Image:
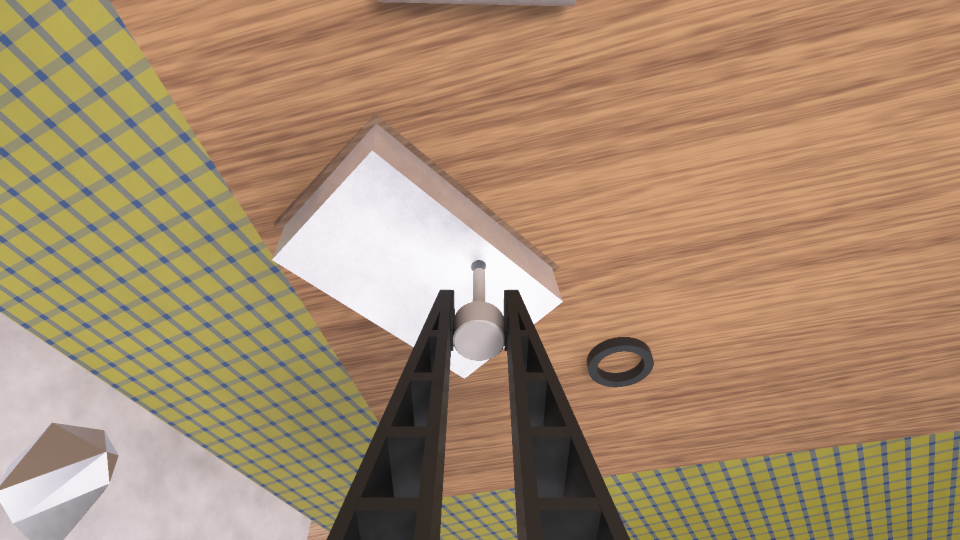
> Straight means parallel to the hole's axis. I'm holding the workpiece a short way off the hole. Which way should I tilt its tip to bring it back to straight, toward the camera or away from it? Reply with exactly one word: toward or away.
toward
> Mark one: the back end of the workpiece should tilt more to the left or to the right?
right
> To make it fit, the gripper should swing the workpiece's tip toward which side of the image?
Left
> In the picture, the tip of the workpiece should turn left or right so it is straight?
left
